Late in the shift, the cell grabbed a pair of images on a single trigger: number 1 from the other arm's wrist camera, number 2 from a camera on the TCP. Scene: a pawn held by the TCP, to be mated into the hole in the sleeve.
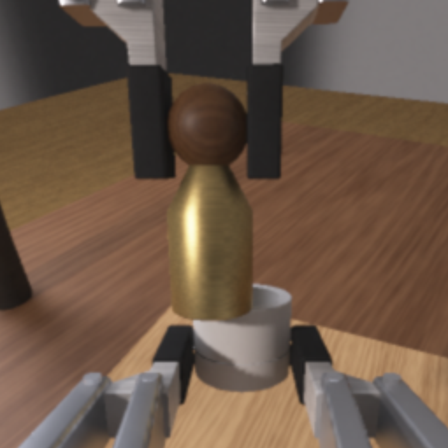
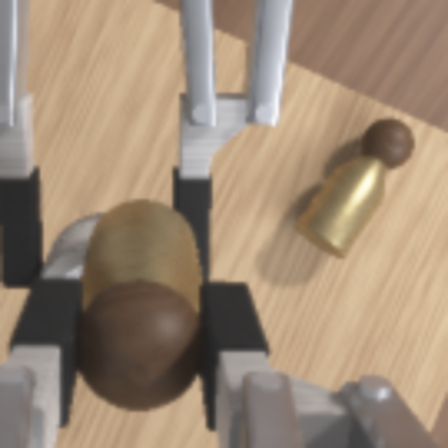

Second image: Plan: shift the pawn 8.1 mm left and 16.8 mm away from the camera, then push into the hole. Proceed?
Yes. It's already straight, so go ahead.
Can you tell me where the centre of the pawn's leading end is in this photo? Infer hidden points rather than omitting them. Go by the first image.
x=212, y=308
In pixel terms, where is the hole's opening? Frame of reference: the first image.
x=242, y=295
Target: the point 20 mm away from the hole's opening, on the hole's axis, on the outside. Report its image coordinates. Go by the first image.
x=242, y=240
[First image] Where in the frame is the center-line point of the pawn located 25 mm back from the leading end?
x=210, y=231
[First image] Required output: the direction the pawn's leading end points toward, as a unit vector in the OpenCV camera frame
[0.00, 0.96, 0.30]
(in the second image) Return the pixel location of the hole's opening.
x=103, y=312
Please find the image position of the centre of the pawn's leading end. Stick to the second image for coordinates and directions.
x=141, y=251
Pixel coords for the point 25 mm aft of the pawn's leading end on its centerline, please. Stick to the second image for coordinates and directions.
x=141, y=287
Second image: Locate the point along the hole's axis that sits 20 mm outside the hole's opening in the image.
x=98, y=345
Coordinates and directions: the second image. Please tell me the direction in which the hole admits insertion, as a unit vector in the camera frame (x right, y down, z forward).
[0.00, -0.31, 0.95]
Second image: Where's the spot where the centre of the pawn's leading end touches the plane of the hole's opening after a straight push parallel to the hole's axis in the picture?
x=141, y=251
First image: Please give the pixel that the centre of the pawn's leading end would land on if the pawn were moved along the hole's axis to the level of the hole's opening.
x=212, y=308
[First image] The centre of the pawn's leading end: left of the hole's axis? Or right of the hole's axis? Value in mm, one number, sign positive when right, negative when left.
-10.2
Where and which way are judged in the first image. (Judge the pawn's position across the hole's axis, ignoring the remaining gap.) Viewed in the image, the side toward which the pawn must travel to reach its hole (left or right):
Right
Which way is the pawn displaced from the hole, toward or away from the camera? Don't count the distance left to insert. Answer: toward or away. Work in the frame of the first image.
toward
